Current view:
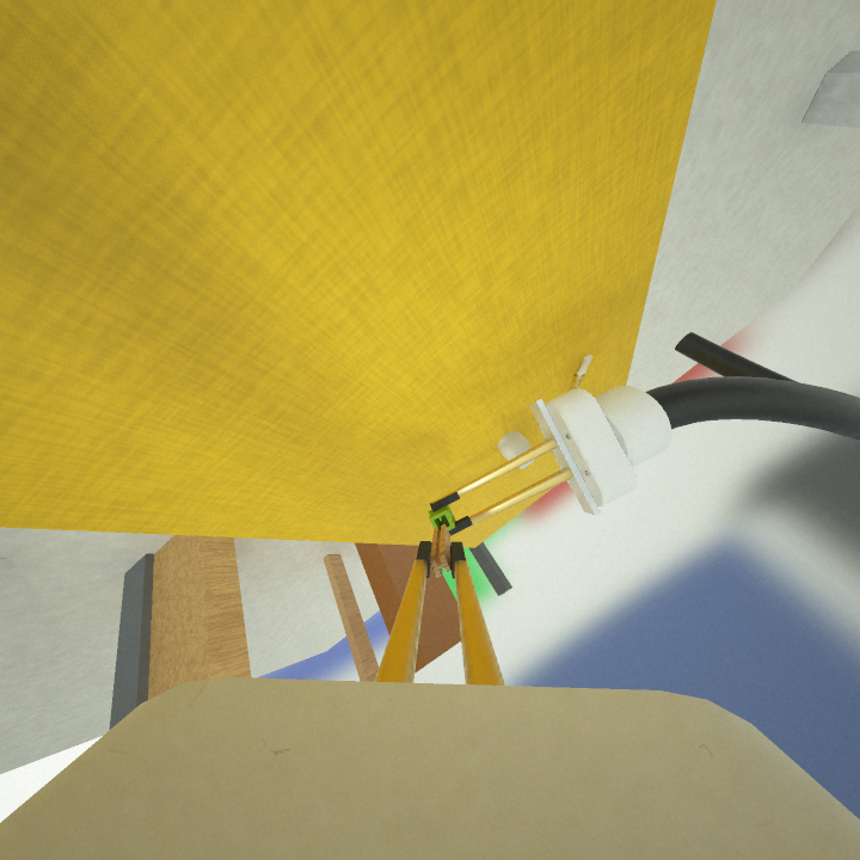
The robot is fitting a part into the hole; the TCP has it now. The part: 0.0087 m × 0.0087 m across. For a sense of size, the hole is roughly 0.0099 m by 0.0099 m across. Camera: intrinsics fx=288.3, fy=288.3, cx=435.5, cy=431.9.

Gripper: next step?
It's lined up and straight, so guide it straight in.

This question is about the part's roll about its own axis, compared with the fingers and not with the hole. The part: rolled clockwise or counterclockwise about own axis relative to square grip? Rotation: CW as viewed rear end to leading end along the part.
counterclockwise

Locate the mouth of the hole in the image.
(442, 523)

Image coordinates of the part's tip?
(442, 531)

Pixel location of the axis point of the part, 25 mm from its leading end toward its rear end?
(441, 542)

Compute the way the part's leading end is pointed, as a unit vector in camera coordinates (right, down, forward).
[0.03, 0.07, 1.00]

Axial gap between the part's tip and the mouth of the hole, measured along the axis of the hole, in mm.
Can't tell exactly from nearly end-on: roughly 10 to 35 mm. A look from the side would help.

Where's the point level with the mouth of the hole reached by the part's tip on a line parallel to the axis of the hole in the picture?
(442, 523)

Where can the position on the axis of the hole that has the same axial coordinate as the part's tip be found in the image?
(441, 531)

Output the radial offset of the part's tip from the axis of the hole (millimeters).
0 mm
